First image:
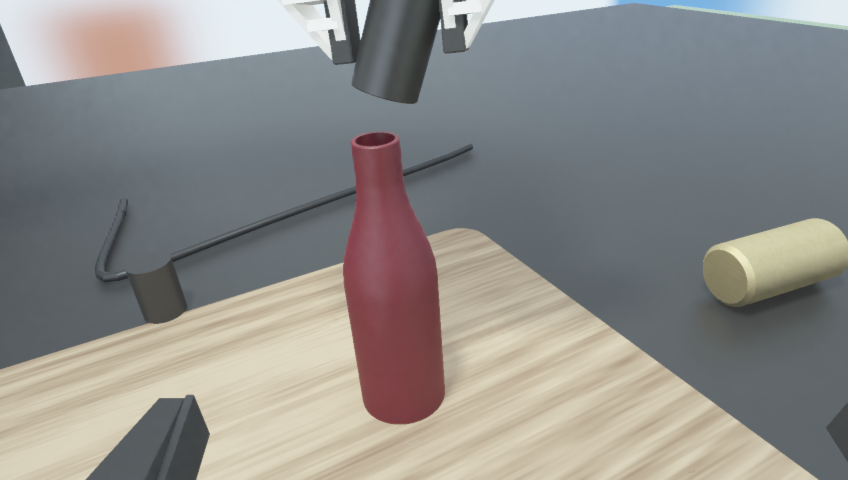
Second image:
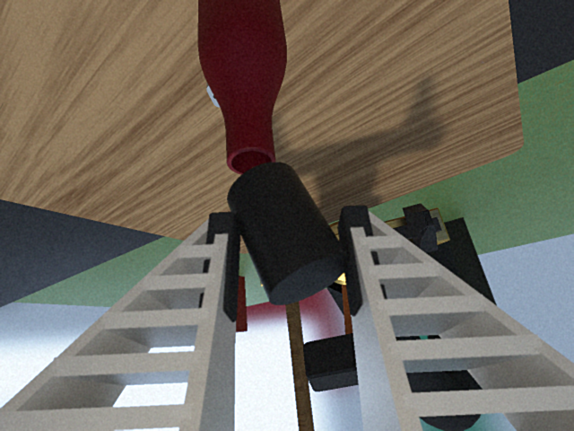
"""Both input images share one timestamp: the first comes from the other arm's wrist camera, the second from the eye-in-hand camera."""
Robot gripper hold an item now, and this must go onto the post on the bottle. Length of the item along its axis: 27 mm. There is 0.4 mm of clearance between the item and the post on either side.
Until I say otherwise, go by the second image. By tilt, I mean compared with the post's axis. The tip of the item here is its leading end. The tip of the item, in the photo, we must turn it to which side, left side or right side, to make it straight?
right

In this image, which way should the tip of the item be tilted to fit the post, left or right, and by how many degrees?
Right, 18 degrees

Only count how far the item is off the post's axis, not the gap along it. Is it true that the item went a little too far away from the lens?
No

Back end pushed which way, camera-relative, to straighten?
Away from the camera.

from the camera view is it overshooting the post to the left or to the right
to the right

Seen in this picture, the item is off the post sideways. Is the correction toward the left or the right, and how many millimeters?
Toward the left, 2.5 mm
